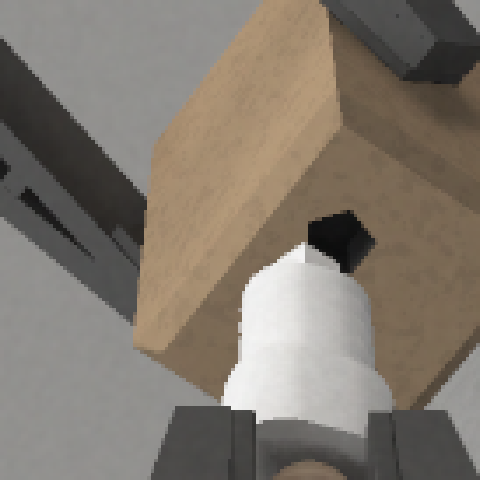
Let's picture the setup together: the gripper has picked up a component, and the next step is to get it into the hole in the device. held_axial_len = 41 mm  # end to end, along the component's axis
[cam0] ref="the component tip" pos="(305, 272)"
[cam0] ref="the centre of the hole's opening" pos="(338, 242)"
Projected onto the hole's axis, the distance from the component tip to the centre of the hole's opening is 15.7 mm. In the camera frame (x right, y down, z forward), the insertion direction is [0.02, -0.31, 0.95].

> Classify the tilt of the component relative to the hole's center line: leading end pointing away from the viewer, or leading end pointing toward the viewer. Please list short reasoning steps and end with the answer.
Leading end at (305, 272)
20 mm back along its center line: (308, 405)
If it were straight, that would be at (313, 396)
The difference has a component of 8.8 px away from the viewer
At about 11.91 px/mm, that's 8.8 / 11.91 = 0.7 mm
Its back end leans asin(0.7 / 20) = 2° that way, so its leading end points toward the viewer
=> toward

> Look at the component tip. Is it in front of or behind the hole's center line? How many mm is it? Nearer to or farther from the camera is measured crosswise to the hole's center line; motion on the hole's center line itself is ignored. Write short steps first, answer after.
Leading end at (305, 272), hole at (338, 242)
Gap along the axis ≈ 15.7 mm
Pushed straight in, it lands at (300, 193)
Its miss has a component of 52.0 px toward the viewer
Scale that way ≈ 10.02 px/mm
Offset = 52.0 / 10.02 = 5.2 mm
=> 5.2 mm in front

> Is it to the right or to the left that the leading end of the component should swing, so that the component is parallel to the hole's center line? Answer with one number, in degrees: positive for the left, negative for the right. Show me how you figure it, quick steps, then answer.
Leading end at (305, 272)
20 mm back along its center line: (308, 405)
If it were straight, that would be at (313, 396)
The difference has a component of 6.2 px to the left
At about 13.48 px/mm, that's 6.2 / 13.48 = 0.5 mm
Its back end leans asin(0.5 / 20) = 1° that way, so its leading end points to the right
=> 1

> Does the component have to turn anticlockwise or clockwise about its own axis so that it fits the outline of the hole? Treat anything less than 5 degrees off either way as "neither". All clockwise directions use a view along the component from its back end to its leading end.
clockwise

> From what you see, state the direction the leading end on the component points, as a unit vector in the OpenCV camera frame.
[0.04, -0.35, 0.94]
